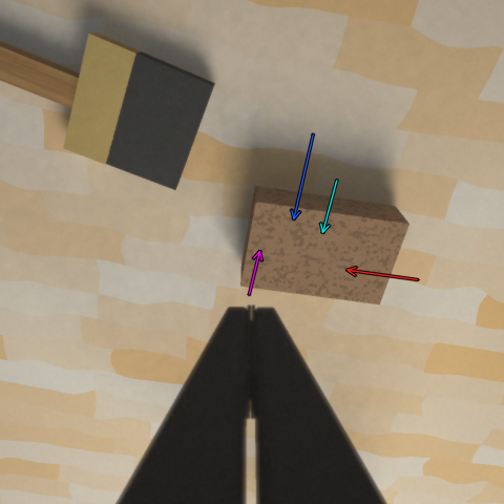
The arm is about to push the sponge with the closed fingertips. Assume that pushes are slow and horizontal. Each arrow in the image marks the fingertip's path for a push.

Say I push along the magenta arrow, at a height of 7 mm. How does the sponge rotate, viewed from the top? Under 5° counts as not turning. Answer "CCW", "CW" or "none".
CW

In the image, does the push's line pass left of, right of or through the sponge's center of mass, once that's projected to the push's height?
Left of it

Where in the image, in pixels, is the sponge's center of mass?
(318, 246)

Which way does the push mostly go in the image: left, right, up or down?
up

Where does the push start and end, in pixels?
From (249, 294) to (259, 251)
